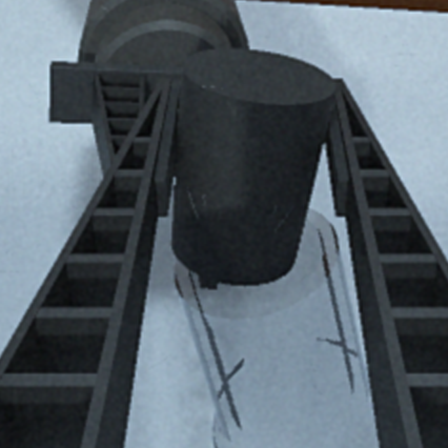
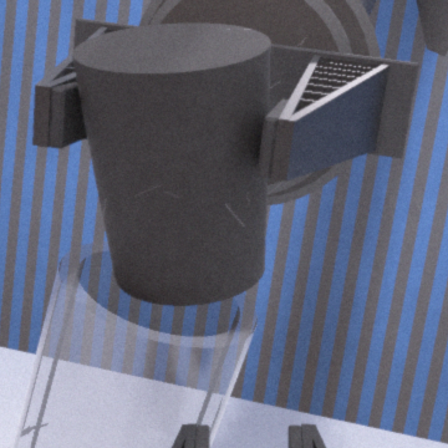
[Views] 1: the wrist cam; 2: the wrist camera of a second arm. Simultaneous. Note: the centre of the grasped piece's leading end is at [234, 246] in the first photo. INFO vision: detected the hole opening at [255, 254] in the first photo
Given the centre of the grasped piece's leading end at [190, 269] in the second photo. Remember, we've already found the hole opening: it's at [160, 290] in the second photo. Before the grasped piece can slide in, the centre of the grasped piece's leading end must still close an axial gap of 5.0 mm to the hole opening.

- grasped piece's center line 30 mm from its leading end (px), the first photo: [252, 118]
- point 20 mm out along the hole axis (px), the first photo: [235, 179]
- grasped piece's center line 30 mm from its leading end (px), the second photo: [176, 107]
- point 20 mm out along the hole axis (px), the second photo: [191, 191]
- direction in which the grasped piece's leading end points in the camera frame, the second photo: [0.04, 0.85, 0.52]
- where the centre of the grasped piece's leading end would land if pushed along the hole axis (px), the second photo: [182, 292]
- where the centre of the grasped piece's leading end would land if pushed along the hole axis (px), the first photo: [239, 264]
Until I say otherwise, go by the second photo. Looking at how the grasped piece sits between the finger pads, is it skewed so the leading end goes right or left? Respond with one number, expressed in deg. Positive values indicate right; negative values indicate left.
+8
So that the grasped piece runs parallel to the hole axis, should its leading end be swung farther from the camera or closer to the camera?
closer
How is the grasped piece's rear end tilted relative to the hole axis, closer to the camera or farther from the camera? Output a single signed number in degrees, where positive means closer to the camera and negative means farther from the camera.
+5
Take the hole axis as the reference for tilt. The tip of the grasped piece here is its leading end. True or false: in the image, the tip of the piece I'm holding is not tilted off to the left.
True
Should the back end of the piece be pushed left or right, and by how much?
Right, 20°
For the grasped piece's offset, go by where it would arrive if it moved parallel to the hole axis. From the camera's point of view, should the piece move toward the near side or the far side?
Toward the near side.
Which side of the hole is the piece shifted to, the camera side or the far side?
The far side, 2 mm.
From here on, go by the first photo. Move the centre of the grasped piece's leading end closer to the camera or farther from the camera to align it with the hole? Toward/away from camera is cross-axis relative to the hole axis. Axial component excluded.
farther
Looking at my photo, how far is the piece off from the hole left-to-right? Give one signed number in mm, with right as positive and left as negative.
-4 mm
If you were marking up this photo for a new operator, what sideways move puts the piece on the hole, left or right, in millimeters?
Right, 4 mm
